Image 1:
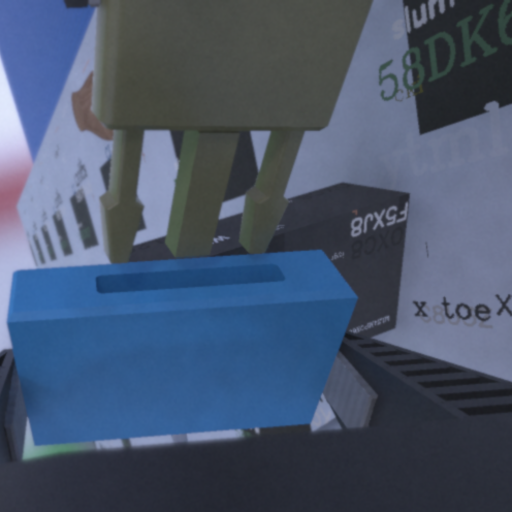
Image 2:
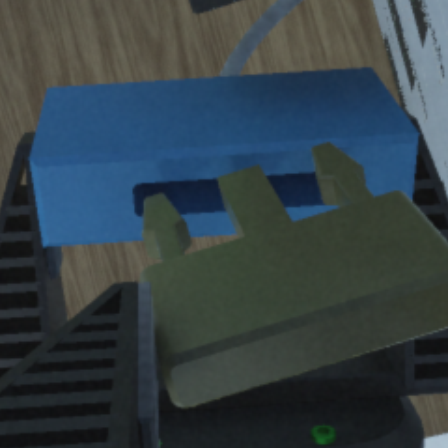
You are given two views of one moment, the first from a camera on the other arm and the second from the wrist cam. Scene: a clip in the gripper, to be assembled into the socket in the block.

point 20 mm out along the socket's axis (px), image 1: (198, 176)
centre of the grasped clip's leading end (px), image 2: (240, 184)
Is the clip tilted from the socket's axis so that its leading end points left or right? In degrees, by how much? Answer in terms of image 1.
left, 6.7°
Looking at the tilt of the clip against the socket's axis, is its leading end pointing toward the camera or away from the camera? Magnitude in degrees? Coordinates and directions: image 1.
toward, 1.4°
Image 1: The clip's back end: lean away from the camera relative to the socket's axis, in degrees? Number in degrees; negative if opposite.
1.4
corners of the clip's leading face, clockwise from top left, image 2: (143, 198), (331, 140), (336, 171), (152, 227)
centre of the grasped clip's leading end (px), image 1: (186, 251)
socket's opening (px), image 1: (189, 278)
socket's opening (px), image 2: (240, 193)
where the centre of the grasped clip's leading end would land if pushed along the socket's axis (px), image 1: (185, 268)
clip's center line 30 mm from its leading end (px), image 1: (223, 76)
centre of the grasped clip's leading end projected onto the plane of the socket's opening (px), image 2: (238, 174)
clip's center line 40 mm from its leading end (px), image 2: (307, 311)
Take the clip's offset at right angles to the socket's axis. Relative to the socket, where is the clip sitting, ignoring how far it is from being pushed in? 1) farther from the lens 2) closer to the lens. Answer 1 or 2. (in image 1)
1
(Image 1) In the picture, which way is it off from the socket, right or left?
left
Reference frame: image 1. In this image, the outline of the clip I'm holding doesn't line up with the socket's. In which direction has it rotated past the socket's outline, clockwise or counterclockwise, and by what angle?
Counterclockwise, 11.4°.
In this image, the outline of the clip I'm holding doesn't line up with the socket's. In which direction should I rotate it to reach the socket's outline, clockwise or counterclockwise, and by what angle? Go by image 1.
Clockwise, 11.4°.
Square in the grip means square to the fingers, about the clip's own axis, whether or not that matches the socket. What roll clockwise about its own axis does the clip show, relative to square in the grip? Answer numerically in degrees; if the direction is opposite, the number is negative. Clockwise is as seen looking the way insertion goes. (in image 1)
-11.4
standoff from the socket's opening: 3.9 mm
